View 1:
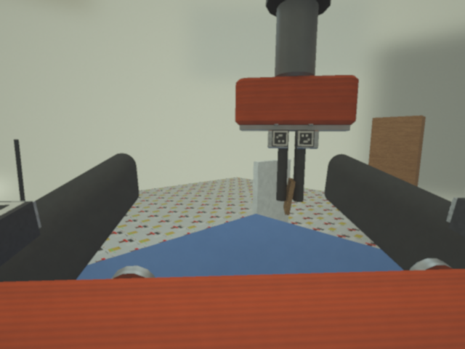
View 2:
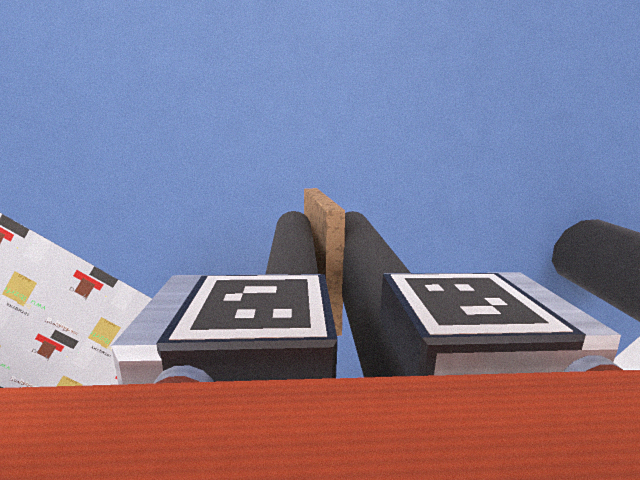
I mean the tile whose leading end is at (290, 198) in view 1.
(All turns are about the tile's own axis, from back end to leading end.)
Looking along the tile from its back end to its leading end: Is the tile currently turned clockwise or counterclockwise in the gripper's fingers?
counterclockwise

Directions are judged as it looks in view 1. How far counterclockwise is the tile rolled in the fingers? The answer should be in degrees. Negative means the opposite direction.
-8

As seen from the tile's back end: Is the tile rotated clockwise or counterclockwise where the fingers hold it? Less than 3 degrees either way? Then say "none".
counterclockwise

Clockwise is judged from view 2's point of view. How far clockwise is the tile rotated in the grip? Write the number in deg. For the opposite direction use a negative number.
-8

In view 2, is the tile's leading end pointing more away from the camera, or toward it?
away
